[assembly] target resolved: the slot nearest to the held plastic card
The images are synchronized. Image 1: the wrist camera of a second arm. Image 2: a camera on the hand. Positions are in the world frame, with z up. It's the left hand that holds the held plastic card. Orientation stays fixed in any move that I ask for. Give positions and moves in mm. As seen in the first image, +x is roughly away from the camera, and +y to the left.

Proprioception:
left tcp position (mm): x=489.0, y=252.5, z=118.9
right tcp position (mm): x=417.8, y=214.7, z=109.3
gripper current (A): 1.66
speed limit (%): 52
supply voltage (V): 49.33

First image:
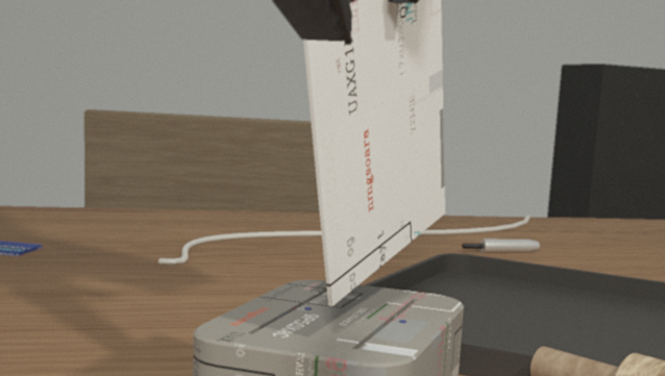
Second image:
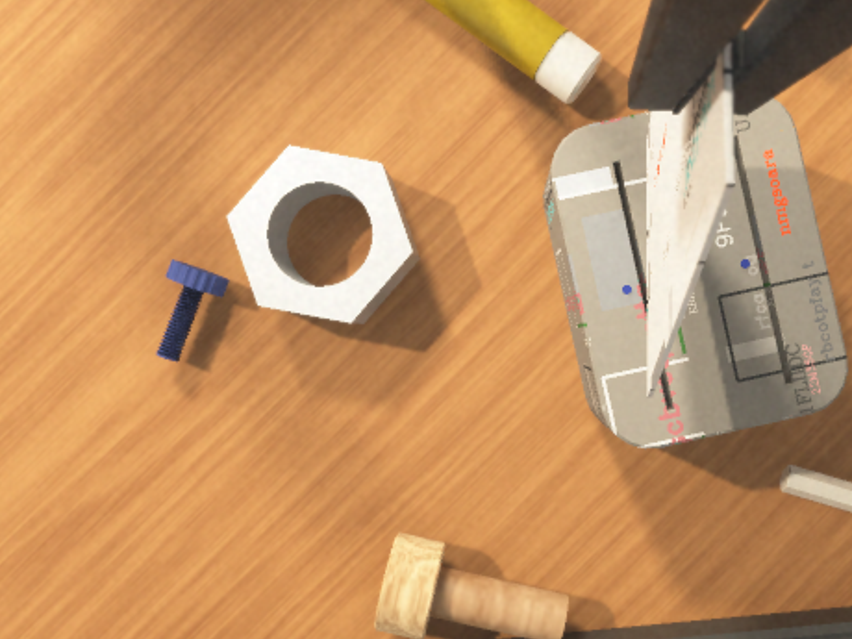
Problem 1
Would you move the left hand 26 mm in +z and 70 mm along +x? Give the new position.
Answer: x=559.0, y=252.5, z=144.9
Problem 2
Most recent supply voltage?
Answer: 49.33 V
